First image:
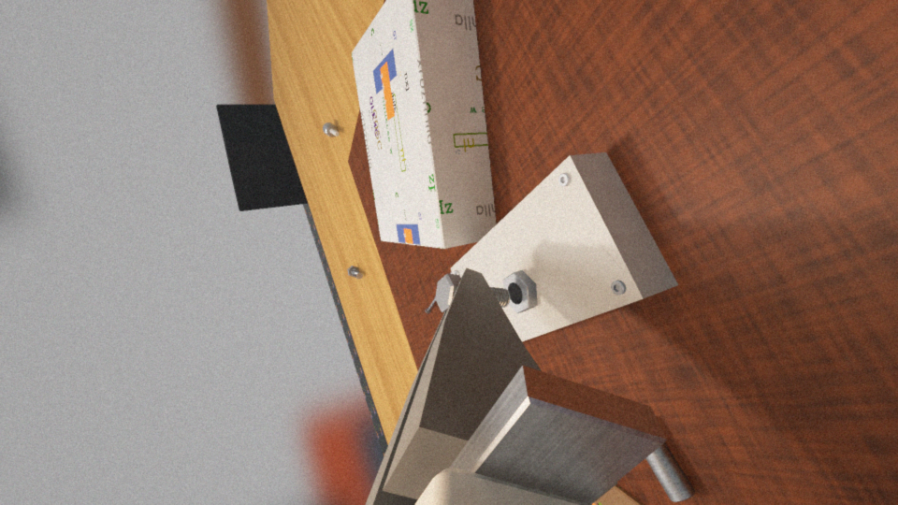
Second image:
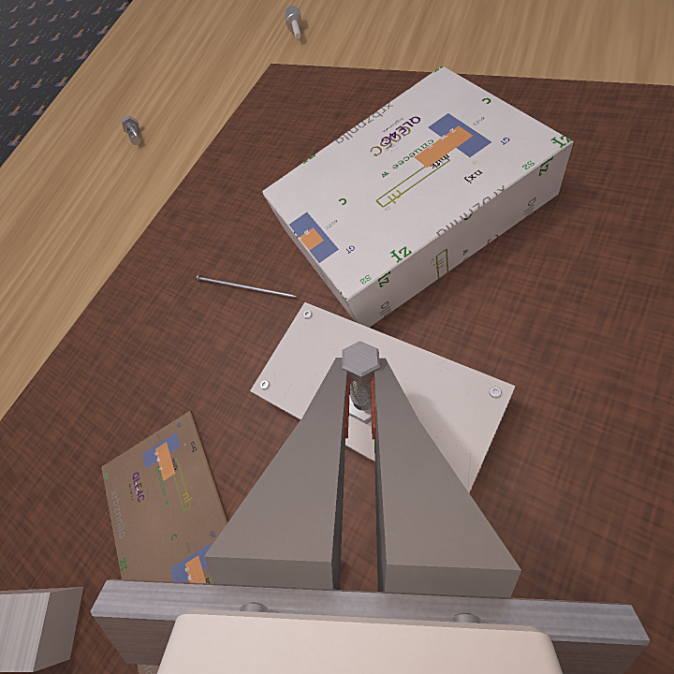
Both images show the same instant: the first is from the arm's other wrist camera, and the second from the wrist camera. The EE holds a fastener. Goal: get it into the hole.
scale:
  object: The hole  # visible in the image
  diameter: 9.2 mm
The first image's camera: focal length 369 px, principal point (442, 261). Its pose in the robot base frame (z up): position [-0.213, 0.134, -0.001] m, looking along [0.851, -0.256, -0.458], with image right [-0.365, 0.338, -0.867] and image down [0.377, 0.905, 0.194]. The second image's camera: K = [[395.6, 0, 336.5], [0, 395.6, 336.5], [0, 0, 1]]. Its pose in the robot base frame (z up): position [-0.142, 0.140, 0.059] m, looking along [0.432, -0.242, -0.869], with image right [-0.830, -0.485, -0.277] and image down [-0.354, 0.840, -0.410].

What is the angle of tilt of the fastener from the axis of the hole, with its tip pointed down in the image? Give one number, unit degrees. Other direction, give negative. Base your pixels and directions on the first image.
17

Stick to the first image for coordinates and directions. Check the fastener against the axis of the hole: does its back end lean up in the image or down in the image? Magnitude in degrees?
17° up
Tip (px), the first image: (504, 298)
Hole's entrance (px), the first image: (514, 293)
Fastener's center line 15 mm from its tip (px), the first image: (472, 295)
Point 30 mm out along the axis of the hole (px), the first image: (451, 312)
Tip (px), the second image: (360, 397)
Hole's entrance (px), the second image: (363, 399)
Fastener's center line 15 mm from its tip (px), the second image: (360, 377)
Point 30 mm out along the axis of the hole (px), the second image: (344, 375)
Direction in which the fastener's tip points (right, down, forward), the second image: [0.04, 0.60, 0.80]
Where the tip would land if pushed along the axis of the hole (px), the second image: (363, 401)
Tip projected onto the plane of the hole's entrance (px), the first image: (515, 294)
